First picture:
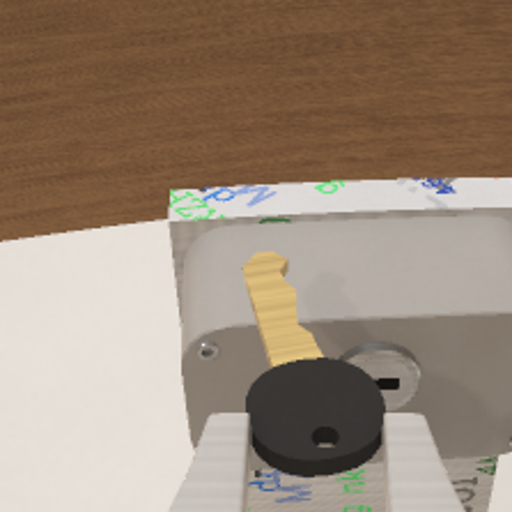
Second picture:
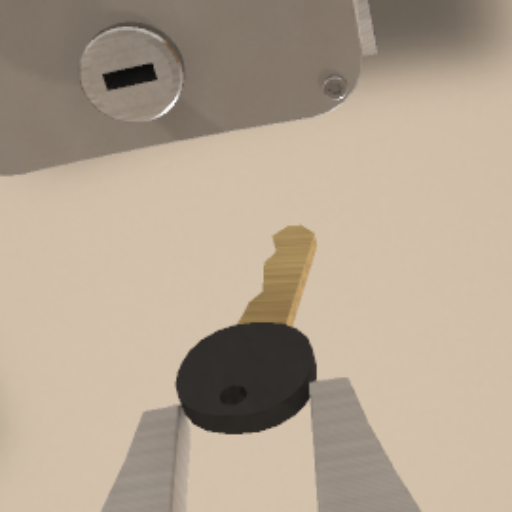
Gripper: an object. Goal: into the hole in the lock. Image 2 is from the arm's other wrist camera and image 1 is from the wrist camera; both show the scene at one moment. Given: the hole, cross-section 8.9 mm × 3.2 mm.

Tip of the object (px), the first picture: (263, 258)
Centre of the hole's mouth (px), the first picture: (376, 384)
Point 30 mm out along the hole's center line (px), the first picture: (396, 503)
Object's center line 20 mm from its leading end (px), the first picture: (288, 334)
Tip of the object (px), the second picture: (296, 231)
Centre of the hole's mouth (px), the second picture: (129, 76)
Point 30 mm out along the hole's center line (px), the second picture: (87, 160)
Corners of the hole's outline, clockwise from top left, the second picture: (101, 74), (152, 62), (157, 79), (107, 90)
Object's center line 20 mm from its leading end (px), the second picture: (272, 299)
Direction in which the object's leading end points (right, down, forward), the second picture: [0.23, -0.70, 0.67]
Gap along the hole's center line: 2.1 mm
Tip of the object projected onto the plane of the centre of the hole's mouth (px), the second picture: (296, 225)
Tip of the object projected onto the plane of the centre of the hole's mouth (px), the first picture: (263, 250)

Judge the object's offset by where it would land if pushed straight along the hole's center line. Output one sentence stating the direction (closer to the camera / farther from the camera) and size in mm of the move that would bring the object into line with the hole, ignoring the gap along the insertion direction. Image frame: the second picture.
Move it 21.3 mm closer to the camera.

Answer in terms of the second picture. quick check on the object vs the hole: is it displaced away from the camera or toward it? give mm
away from the camera, 21.3 mm

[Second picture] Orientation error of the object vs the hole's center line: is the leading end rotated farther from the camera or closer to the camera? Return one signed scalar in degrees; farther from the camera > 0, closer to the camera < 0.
-4

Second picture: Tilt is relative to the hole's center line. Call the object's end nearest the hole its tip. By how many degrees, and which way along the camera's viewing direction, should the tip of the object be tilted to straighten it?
4° away from the camera

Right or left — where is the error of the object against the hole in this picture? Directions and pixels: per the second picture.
Right

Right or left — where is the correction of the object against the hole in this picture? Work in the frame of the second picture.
Left

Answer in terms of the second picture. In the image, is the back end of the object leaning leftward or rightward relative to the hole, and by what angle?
Leftward, 8°
